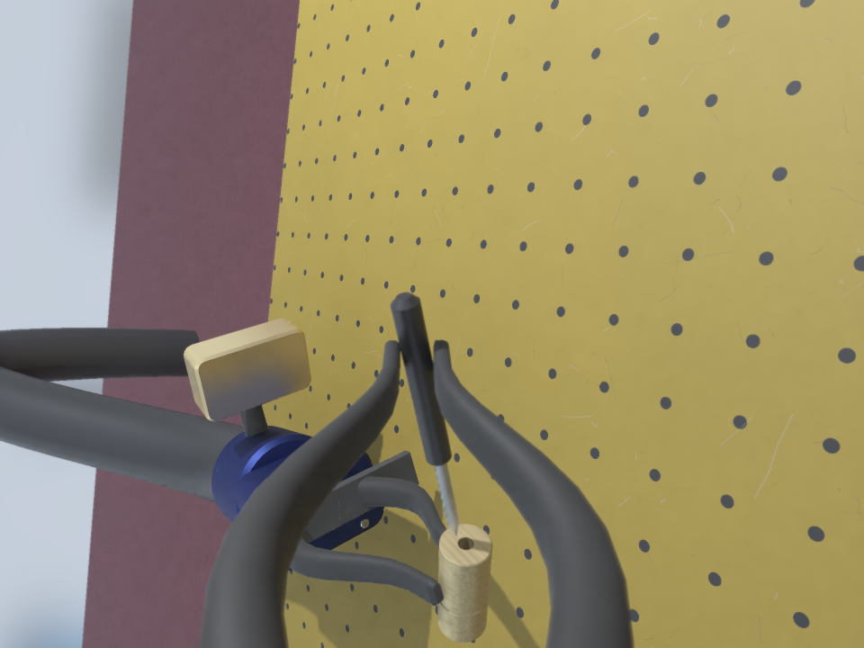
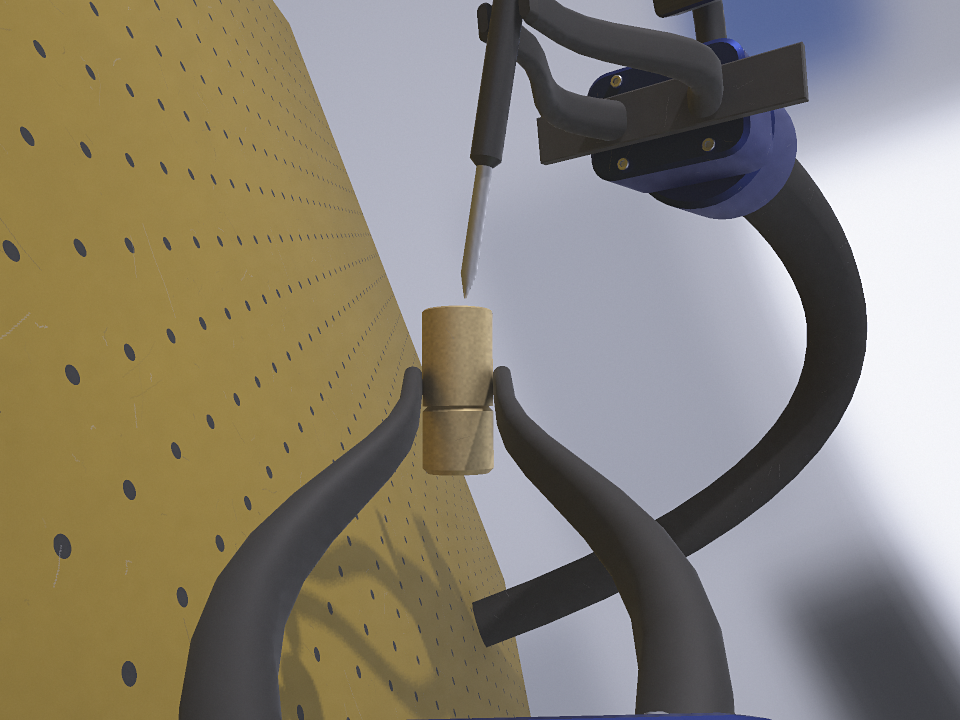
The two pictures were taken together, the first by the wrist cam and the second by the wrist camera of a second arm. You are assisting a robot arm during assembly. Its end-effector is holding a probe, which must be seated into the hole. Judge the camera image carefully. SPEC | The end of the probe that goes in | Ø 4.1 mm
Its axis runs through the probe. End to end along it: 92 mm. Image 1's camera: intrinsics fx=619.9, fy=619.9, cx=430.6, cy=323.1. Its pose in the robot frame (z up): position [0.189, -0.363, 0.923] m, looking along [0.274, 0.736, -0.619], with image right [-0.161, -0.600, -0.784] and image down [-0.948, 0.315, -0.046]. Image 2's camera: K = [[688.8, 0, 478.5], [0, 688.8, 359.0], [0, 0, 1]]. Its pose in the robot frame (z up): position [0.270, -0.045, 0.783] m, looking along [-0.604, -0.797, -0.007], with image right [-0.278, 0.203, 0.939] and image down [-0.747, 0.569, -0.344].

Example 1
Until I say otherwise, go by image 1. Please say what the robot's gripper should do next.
Swing the probe's tail end 10° right, pivoting on its tip. Shift the probe 3.4 mm right and 0.8 mm toward the camera. Then push it straight in.
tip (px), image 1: (456, 535)
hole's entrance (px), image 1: (465, 543)
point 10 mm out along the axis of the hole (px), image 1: (466, 522)
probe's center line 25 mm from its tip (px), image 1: (444, 481)
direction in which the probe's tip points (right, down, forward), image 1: [0.17, 0.85, 0.49]
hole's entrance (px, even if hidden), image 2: (457, 310)
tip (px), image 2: (465, 298)
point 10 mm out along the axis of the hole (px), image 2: (456, 272)
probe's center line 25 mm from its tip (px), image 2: (479, 200)
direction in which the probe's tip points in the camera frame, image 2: [-0.15, 0.99, 0.00]
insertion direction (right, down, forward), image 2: [0.01, 1.00, -0.08]
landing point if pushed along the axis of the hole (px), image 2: (465, 309)
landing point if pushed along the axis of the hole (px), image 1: (455, 541)
